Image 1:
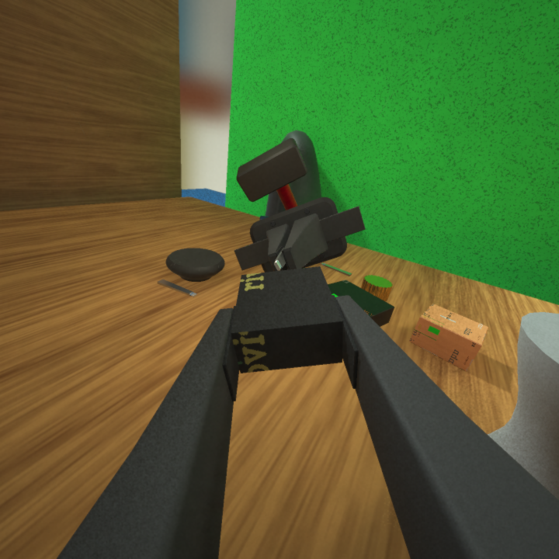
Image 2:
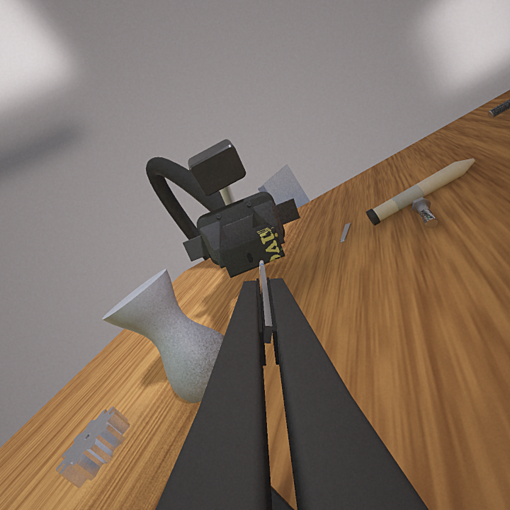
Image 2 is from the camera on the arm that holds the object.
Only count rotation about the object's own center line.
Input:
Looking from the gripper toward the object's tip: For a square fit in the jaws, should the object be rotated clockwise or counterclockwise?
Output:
Counterclockwise
